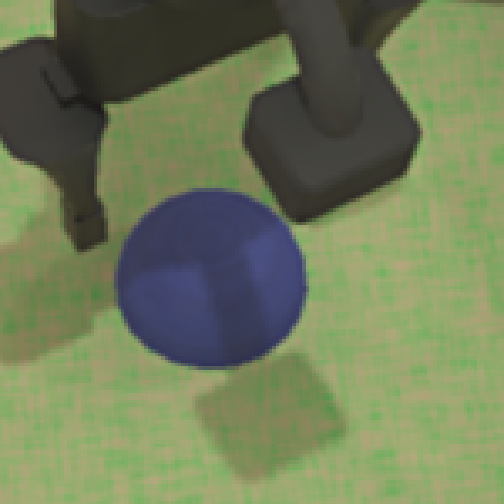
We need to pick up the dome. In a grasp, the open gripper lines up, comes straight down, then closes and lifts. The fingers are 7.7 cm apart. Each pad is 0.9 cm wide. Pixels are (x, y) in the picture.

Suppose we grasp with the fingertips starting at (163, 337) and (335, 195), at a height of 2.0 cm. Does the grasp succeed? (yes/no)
no
